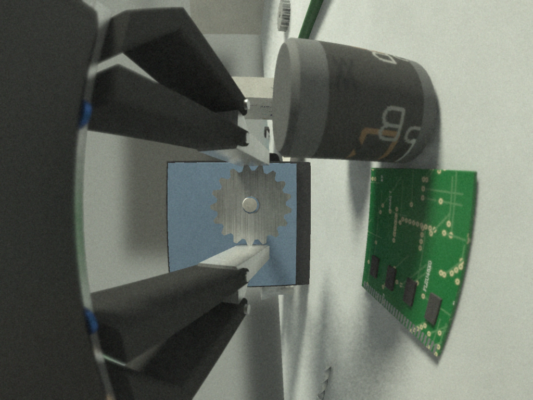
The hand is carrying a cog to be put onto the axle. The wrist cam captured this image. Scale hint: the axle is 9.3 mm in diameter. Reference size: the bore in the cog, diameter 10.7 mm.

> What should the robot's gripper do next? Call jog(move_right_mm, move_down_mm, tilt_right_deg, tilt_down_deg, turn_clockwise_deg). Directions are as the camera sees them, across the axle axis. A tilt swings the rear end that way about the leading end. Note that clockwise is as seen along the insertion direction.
jog(0.0, 0.1, 0, 0, 0)
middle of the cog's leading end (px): [250, 204]
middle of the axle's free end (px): [250, 204]
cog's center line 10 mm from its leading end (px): [251, 205]
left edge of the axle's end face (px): [242, 205]
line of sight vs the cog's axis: 3°
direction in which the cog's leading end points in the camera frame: [-0.12, 0.00, 0.99]
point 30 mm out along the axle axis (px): [253, 206]
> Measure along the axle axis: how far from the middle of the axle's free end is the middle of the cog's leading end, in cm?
Can't tell exactly when looking along the axis: probably 0.30 to 2.10 cm. A look from the side would help.
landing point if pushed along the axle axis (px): [250, 204]
